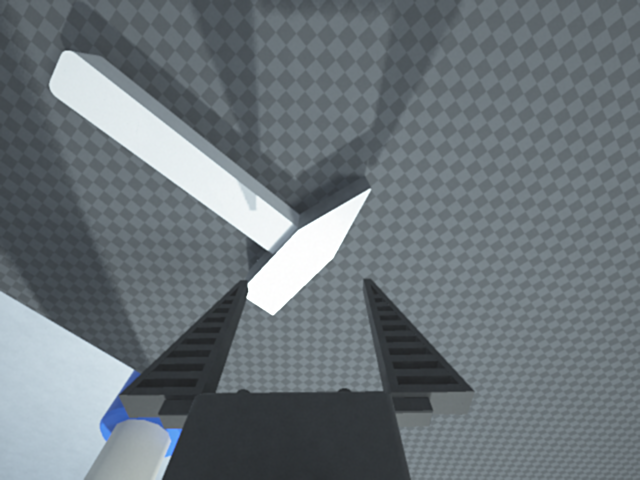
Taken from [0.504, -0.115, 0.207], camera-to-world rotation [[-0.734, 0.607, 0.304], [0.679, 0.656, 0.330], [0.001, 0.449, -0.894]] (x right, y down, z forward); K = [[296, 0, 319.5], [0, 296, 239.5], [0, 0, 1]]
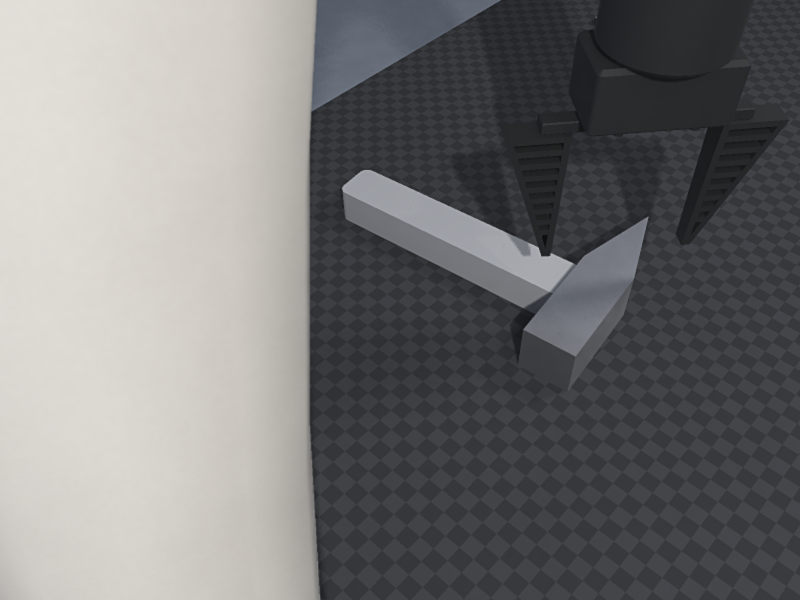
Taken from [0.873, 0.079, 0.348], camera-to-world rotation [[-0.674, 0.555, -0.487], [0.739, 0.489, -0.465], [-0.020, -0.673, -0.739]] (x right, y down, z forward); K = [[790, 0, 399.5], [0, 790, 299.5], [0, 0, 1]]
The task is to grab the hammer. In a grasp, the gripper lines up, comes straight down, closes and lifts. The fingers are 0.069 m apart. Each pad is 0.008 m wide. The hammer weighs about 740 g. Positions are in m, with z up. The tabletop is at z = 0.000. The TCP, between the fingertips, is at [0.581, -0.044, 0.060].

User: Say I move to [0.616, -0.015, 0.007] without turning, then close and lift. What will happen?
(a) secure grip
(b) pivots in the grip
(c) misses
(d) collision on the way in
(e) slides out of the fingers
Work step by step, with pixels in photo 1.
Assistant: Open fingertips: [260, 293] and [343, 292]
Their height above the table: 0.007 m
Way in: clear.
The fingers overlap it by 0.024 m from their tips.
They meet a corner or a slope.
That's too steep for friction to hold.
Answer: e
